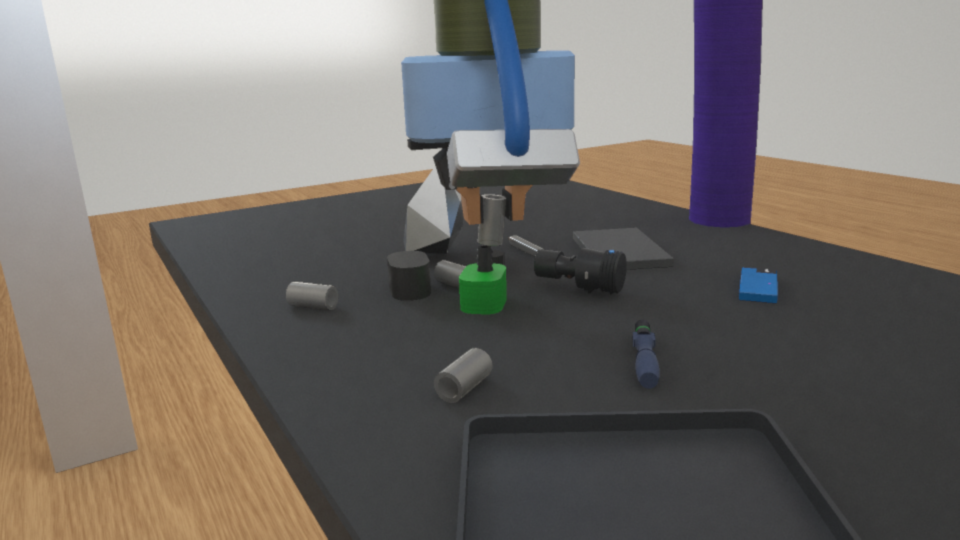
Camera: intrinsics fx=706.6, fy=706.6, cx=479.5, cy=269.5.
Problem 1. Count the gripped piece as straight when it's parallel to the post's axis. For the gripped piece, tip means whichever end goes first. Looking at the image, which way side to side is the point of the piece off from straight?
Left

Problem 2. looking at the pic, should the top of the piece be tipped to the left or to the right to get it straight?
left

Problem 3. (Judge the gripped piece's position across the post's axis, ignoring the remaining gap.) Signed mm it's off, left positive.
-4 mm

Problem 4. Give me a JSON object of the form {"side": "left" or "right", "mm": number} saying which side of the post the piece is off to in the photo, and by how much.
{"side": "right", "mm": 4}

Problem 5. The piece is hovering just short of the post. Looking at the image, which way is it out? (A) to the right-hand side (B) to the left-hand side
A
